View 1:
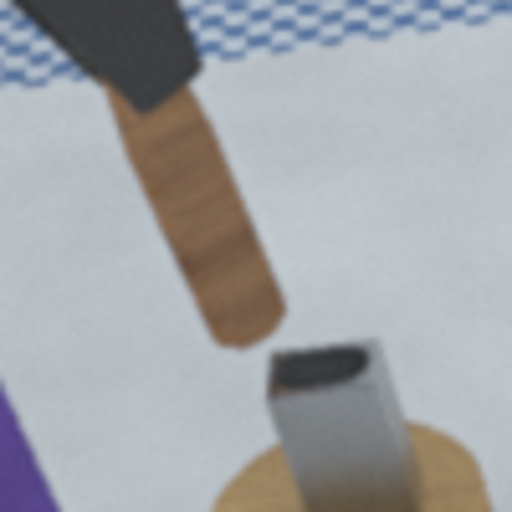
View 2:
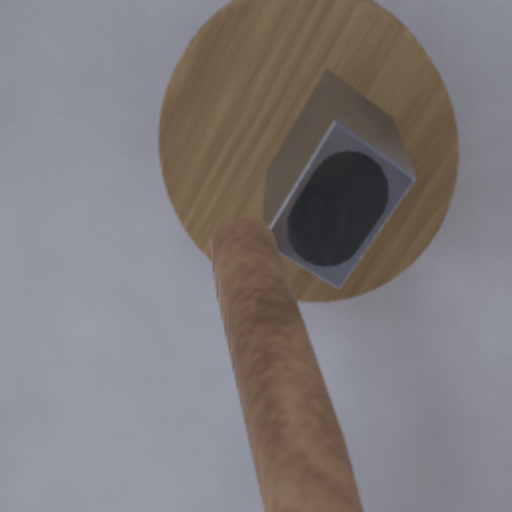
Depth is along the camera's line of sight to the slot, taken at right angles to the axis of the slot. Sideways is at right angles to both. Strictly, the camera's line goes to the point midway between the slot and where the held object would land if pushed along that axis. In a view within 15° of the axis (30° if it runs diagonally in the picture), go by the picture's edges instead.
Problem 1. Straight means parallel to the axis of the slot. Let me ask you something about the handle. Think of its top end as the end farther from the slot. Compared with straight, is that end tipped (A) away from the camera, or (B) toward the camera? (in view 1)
B

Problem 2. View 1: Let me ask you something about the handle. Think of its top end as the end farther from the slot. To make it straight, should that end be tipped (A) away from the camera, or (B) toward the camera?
A

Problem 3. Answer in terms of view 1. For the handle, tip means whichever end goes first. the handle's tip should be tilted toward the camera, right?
yes

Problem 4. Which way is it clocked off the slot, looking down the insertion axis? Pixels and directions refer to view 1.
Counterclockwise

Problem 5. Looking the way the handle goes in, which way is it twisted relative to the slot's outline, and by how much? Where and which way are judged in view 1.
Counterclockwise, 33.7°

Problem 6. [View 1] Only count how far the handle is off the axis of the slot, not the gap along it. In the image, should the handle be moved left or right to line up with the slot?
Right

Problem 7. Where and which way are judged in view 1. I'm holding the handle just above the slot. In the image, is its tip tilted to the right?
Yes

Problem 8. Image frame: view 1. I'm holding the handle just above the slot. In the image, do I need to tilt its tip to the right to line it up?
No

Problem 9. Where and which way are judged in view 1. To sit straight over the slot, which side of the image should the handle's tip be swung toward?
Left

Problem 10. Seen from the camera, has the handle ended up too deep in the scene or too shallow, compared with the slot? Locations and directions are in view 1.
Too deep
